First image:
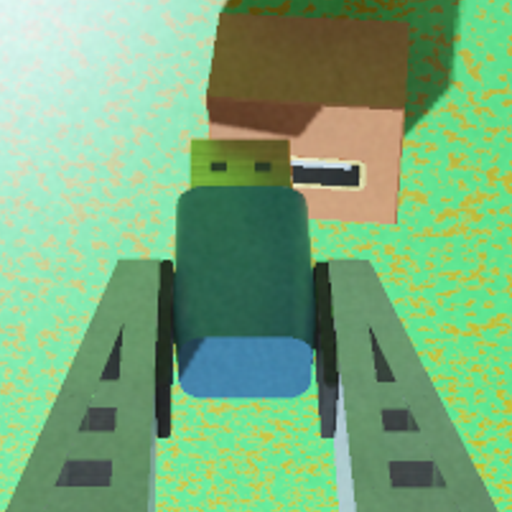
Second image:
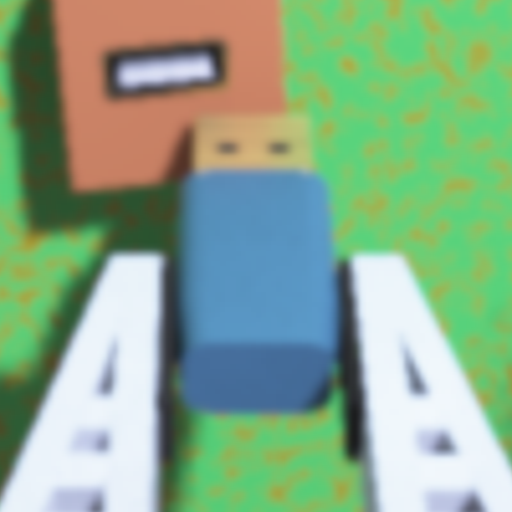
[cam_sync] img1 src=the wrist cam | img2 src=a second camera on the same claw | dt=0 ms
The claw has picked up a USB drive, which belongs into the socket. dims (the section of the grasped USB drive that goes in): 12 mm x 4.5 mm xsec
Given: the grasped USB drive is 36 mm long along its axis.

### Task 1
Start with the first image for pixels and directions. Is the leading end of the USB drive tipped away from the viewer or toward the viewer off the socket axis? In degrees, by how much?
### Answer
14° away
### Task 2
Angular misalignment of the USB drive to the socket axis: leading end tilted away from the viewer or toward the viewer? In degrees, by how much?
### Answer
14° away
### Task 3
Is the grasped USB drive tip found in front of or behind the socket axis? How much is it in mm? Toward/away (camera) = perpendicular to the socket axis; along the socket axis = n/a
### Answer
6 mm in front
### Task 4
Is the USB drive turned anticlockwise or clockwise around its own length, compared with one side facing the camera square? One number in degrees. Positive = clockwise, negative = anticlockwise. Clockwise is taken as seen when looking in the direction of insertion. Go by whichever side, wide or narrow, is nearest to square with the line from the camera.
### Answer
2
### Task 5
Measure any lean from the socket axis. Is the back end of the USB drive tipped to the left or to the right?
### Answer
right
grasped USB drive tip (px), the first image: (239, 151)
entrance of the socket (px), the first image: (310, 172)
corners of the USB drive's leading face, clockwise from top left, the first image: (190, 137), (289, 137), (288, 166), (190, 166)
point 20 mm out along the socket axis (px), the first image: (297, 307)
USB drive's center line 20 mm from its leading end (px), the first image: (242, 263)
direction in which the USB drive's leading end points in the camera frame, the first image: [0.01, -0.61, 0.80]
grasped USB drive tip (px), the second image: (252, 130)
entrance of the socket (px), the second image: (166, 69)
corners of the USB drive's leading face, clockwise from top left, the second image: (195, 113), (309, 113), (308, 147), (195, 147)
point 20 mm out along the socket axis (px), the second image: (185, 150)
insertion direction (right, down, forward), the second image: [-0.11, -0.40, 0.91]
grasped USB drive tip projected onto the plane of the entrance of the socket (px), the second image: (248, 120)
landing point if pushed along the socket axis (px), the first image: (242, 134)
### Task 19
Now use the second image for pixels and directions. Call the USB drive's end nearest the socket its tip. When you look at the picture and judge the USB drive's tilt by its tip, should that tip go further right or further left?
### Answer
The tip should go further left.
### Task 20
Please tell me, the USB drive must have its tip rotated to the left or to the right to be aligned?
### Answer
To the left.
